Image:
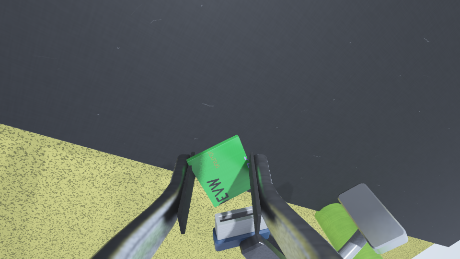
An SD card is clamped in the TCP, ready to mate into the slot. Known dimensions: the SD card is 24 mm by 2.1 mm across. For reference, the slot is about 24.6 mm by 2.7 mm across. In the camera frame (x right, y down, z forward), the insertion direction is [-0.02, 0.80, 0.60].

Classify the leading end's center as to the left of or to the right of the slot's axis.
Left
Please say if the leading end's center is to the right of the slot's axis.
No
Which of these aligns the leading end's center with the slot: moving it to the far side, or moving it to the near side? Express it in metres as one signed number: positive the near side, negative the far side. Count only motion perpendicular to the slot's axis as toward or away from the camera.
0.0040
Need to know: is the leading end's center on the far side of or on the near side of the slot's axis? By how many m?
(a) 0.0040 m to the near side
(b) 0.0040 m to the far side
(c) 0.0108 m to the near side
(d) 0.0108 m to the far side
b
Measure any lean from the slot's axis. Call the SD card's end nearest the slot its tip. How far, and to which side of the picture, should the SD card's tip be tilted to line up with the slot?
20° to the left
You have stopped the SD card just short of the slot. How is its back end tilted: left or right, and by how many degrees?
Left, 20°
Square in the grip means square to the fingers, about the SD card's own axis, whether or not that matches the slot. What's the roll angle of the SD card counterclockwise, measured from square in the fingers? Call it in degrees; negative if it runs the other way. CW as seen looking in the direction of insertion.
19
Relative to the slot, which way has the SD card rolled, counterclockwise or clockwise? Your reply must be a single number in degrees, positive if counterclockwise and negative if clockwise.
5
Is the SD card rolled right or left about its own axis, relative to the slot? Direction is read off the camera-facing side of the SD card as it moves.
Right
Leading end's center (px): (236, 194)
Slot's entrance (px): (243, 213)
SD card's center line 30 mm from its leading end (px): (214, 151)
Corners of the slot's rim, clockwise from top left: (219, 216), (264, 206), (266, 211), (220, 221)
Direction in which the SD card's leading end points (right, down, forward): [0.33, 0.78, 0.54]
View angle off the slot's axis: 33 degrees
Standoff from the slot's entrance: 0.0096 m
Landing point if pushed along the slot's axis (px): (235, 206)
